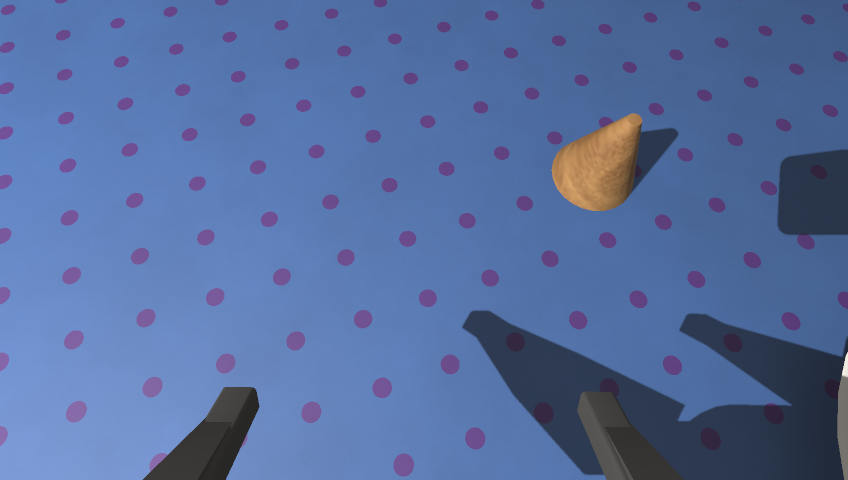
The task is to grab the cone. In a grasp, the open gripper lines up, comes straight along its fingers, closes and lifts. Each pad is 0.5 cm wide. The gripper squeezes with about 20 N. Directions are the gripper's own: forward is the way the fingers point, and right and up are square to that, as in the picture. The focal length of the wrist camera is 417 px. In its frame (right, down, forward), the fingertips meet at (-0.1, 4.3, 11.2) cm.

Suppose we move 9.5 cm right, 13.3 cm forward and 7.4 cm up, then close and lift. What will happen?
The fingers miss it, and close on air.

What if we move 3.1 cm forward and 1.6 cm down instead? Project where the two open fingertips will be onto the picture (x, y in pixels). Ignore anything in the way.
(297, 364) and (541, 367)

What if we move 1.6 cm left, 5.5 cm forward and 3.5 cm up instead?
(254, 205) and (496, 209)

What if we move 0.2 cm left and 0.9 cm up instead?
(245, 370) and (576, 375)

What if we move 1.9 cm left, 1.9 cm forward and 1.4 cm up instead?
(211, 312) and (501, 316)

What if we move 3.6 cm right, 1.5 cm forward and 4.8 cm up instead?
(394, 212) and (731, 217)

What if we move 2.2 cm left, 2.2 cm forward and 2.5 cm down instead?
(226, 402) and (479, 405)
